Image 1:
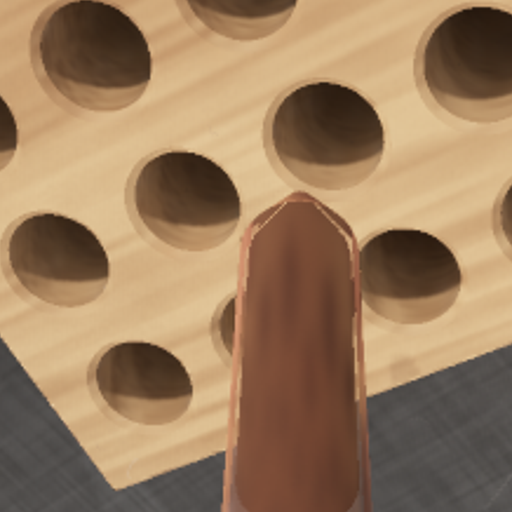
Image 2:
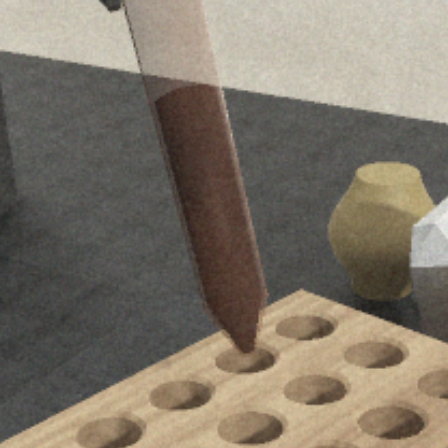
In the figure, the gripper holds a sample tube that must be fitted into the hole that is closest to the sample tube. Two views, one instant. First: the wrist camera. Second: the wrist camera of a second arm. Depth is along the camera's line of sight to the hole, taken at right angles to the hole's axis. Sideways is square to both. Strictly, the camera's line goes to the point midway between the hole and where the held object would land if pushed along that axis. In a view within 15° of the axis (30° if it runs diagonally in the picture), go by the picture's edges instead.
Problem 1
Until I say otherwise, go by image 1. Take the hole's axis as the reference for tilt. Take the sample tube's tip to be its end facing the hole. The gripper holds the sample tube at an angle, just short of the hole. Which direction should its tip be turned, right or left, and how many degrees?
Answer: Right, 11 degrees
